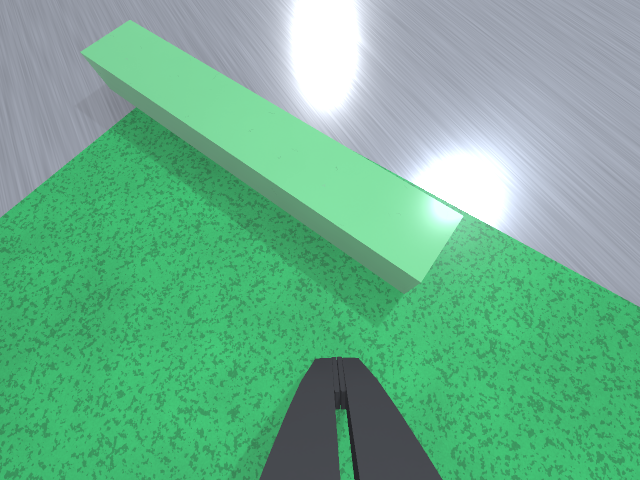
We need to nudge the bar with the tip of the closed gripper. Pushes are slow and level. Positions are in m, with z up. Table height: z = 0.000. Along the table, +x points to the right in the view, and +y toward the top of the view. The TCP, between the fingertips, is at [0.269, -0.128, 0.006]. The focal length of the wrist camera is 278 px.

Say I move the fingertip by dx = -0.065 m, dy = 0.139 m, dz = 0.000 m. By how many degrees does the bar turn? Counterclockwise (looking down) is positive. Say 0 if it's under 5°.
0

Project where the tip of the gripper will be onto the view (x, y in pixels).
[224, 111]

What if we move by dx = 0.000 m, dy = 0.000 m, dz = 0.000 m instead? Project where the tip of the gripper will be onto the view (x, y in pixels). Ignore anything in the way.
[336, 365]
